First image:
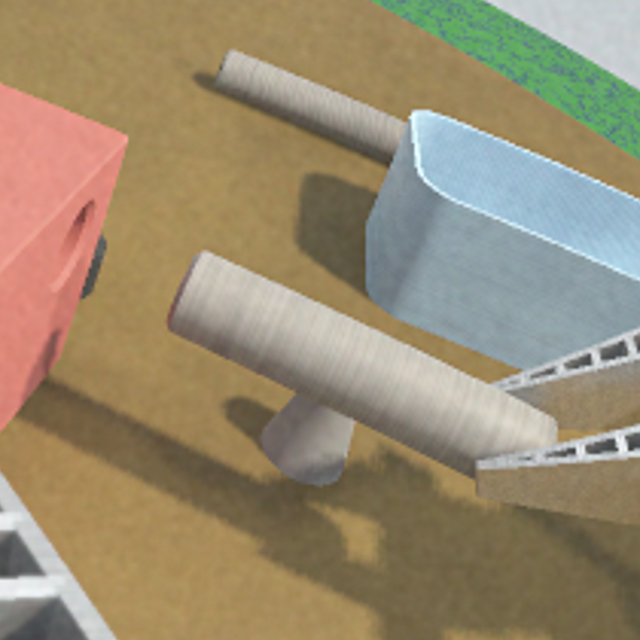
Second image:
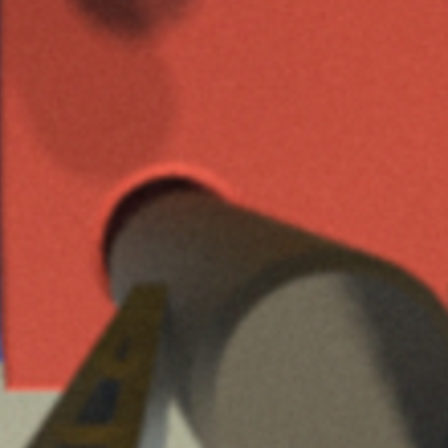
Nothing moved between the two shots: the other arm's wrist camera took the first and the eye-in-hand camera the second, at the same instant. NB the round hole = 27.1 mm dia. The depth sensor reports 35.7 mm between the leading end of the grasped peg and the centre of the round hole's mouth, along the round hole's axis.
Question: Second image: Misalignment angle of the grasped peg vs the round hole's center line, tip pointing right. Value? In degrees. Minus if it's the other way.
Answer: +1
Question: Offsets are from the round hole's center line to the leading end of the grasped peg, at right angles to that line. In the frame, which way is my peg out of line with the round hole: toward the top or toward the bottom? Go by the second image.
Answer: bottom
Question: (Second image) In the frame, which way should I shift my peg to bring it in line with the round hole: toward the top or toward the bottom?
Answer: top
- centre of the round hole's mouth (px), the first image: [73, 246]
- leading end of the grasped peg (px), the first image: [181, 288]
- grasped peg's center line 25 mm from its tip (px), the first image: [256, 323]
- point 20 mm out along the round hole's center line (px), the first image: [132, 273]
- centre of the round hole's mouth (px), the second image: [174, 247]
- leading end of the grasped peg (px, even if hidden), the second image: [188, 272]
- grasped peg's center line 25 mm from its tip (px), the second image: [207, 287]
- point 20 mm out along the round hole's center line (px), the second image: [187, 256]
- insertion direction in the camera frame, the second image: [-0.19, -0.05, 0.98]
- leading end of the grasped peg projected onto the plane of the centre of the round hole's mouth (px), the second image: [165, 254]
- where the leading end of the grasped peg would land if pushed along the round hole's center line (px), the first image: [76, 240]
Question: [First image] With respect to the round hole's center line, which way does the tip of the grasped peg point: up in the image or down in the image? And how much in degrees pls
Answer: 0°
